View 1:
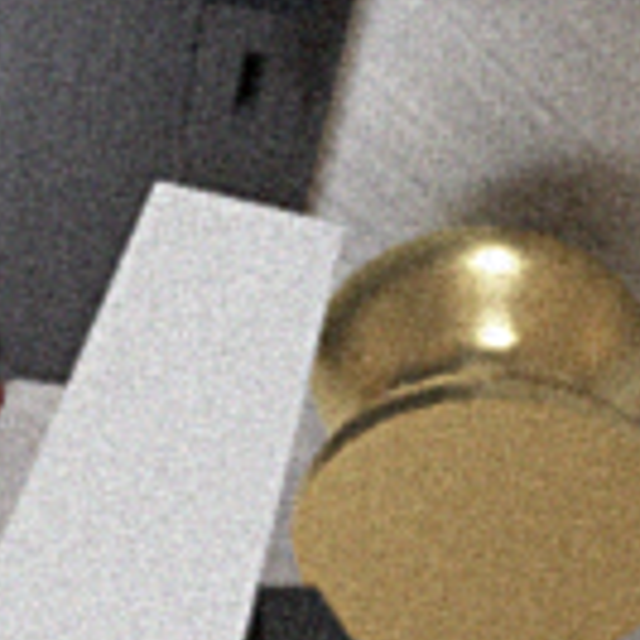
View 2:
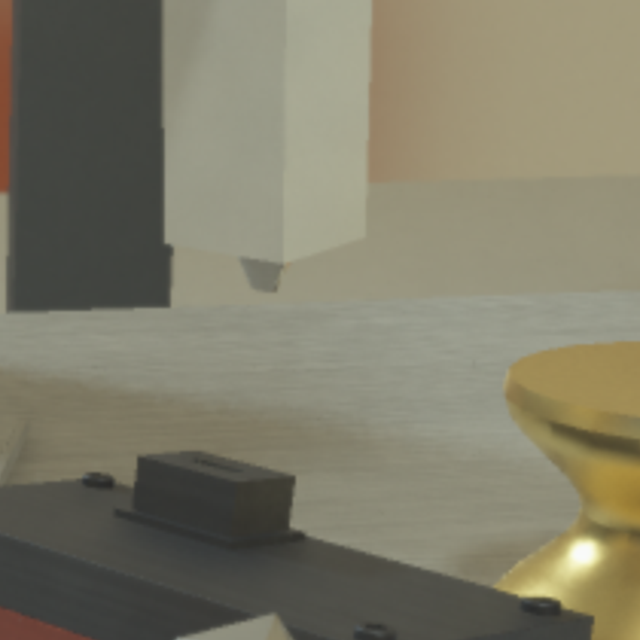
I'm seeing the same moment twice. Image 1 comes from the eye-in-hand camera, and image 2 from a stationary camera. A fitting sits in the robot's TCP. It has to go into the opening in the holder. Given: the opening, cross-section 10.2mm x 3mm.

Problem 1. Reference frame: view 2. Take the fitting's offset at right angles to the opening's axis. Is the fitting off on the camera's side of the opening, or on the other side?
the camera's side
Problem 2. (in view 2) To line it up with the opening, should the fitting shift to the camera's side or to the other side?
the other side
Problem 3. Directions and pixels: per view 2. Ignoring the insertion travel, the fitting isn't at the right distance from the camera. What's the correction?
Move it farther from the camera.
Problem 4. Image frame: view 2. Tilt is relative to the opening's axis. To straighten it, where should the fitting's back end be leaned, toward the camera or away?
It should be leaned away from the camera.
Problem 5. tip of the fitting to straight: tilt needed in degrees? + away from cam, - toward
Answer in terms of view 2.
-9°
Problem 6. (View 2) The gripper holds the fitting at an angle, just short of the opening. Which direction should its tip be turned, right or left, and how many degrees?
Left, 7 degrees
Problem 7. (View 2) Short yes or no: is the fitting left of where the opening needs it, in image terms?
No
